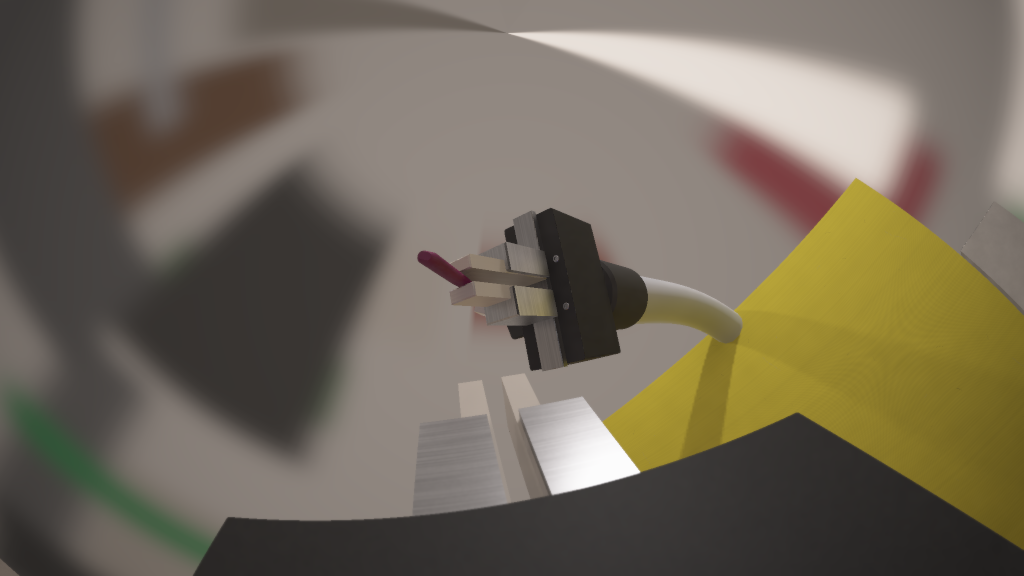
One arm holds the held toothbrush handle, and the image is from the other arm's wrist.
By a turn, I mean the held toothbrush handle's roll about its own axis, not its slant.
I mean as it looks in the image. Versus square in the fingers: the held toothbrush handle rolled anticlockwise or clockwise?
Clockwise
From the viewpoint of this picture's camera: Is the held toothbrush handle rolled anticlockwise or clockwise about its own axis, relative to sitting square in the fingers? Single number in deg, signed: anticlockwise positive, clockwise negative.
-25
